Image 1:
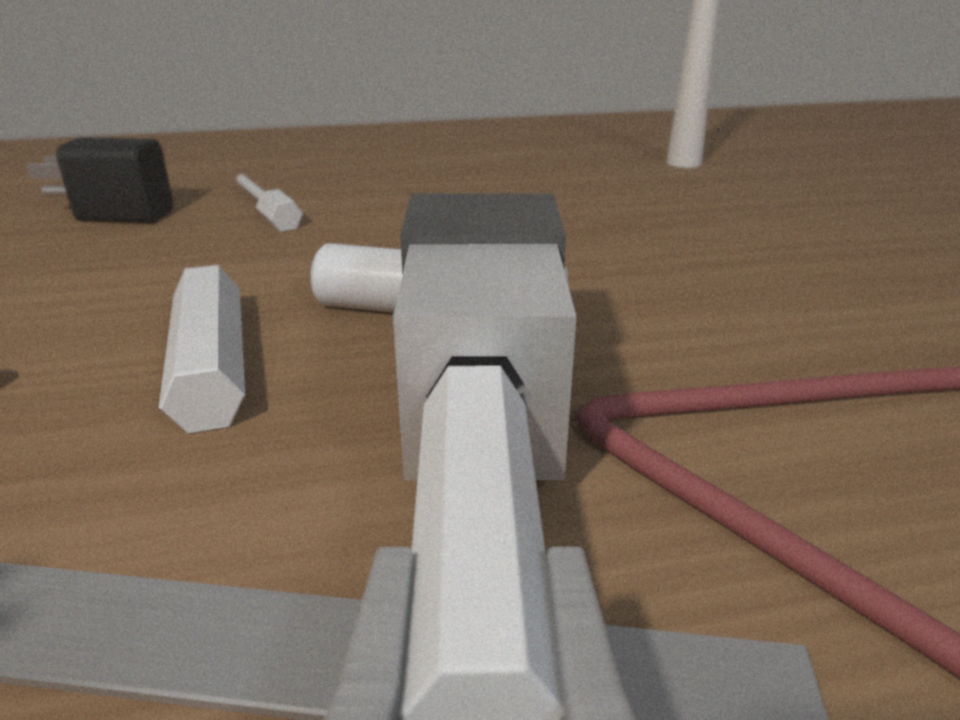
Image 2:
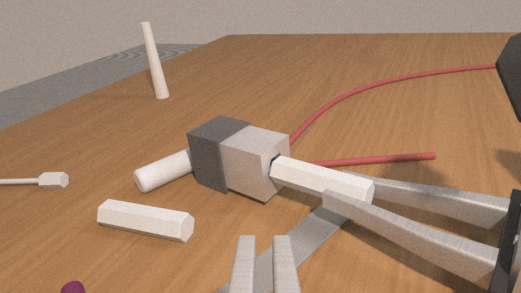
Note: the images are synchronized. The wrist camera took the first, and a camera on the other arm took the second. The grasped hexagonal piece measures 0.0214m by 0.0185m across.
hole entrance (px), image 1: (479, 396)
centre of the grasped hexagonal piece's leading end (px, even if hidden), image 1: (474, 402)
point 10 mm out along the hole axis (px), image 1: (479, 423)
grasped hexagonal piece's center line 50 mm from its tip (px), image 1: (479, 579)
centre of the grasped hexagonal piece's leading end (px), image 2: (276, 168)
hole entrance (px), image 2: (276, 167)
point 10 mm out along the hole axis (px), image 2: (287, 170)
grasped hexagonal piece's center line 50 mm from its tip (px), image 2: (336, 186)
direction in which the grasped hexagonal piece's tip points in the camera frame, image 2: [-0.81, -0.21, 0.55]
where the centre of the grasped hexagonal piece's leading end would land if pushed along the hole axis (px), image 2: (275, 168)
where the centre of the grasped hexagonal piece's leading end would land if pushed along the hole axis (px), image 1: (474, 399)

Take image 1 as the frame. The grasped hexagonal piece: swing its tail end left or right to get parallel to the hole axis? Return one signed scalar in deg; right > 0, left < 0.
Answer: -1

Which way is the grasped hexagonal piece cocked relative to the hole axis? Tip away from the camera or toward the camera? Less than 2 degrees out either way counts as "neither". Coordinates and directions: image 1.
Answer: neither

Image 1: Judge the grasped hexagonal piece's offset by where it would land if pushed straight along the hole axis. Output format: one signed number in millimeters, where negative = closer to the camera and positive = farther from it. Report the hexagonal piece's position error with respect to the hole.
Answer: 0.7

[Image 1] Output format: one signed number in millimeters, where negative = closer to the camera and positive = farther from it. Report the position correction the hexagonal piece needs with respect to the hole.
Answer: -0.7
